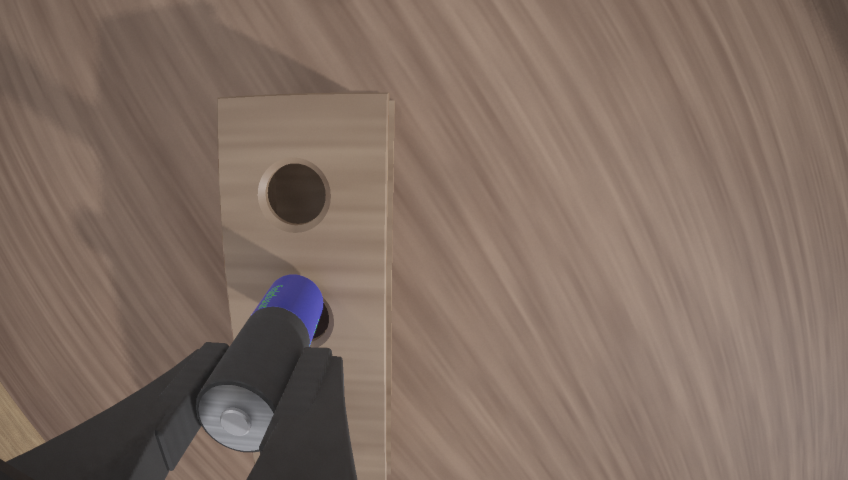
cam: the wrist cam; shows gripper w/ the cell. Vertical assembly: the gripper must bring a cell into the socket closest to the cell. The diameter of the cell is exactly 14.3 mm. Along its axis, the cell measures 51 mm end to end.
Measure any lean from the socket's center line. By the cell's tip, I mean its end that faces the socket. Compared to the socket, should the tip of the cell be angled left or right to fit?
Right.

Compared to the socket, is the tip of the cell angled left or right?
Left.

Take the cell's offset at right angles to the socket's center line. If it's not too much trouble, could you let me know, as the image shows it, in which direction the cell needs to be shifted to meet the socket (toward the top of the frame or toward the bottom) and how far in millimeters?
Toward the bottom of the frame, 6 mm

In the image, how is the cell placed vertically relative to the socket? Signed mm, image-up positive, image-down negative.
+6 mm
